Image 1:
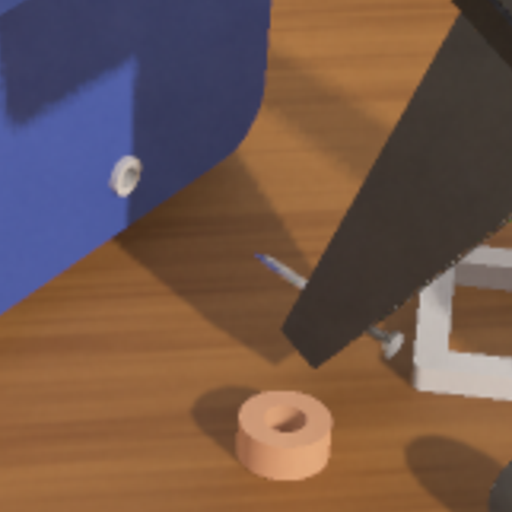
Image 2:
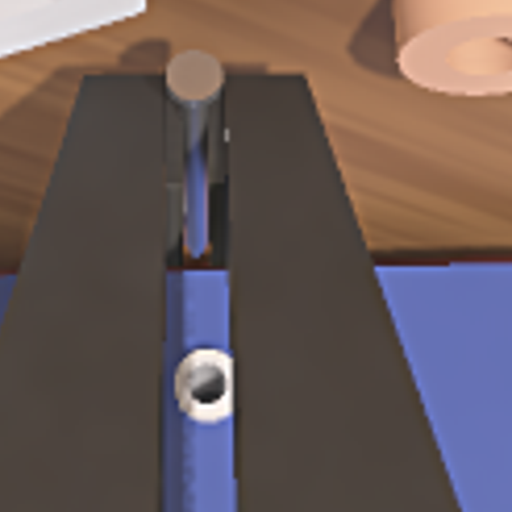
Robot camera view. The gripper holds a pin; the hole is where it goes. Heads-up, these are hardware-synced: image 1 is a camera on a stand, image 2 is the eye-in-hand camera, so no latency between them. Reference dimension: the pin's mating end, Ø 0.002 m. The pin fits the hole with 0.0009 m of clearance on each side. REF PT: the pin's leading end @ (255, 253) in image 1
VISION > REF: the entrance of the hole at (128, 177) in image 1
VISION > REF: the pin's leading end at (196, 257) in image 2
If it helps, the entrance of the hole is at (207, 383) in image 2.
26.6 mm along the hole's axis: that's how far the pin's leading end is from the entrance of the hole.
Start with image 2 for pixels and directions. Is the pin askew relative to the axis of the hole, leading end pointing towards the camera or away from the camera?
towards
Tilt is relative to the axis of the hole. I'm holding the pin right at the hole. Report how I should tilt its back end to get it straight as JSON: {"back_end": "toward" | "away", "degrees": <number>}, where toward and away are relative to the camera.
{"back_end": "toward", "degrees": 8}
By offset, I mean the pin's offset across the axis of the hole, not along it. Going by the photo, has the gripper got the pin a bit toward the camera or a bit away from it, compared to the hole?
A bit away from the camera, 3 mm.
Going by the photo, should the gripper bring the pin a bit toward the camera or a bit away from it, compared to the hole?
A bit toward the camera, 3 mm.
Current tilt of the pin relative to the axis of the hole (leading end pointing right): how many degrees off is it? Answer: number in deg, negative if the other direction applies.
-3
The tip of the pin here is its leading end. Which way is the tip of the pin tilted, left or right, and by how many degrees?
Left, 3 degrees
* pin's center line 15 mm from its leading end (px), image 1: (326, 301)
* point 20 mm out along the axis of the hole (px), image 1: (224, 222)
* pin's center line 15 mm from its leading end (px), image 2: (195, 168)
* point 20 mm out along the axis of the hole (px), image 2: (199, 318)
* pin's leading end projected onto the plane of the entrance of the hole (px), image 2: (207, 350)
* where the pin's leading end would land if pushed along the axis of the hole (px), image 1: (127, 193)
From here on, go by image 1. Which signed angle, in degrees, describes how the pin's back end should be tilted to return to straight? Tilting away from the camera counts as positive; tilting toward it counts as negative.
-4°
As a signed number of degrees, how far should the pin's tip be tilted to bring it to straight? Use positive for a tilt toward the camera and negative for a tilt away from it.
-4°
